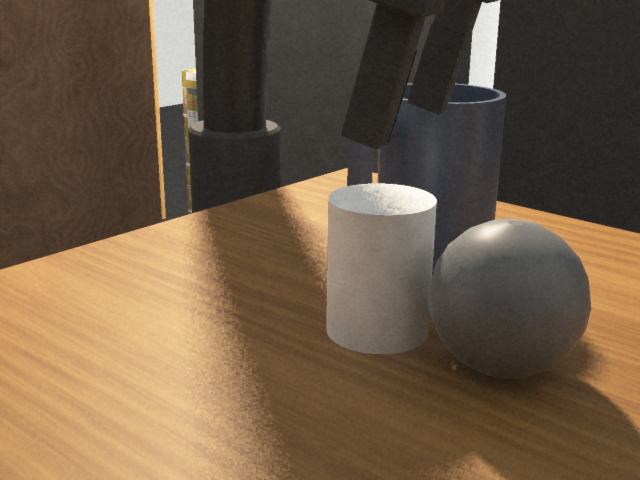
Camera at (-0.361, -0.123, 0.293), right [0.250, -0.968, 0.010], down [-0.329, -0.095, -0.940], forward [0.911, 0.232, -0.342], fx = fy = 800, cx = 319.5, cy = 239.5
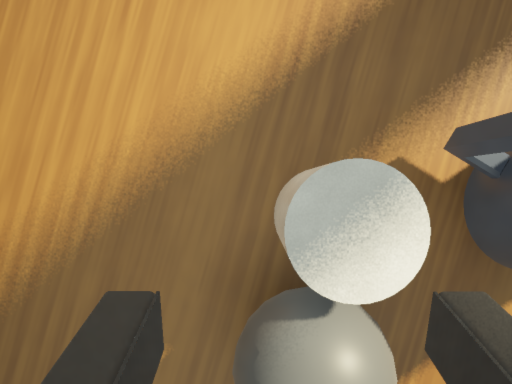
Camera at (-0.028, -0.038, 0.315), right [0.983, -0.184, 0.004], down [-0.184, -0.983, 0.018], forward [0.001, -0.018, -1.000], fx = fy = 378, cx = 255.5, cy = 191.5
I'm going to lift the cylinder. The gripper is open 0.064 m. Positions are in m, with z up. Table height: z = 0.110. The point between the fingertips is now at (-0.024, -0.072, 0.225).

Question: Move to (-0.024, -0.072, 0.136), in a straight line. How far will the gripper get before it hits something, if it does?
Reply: About 0.043 m

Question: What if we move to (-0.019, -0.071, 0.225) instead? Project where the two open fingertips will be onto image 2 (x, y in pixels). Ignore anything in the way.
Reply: (182, 311) and (448, 312)

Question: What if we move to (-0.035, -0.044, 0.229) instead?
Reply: (89, 213) and (370, 214)
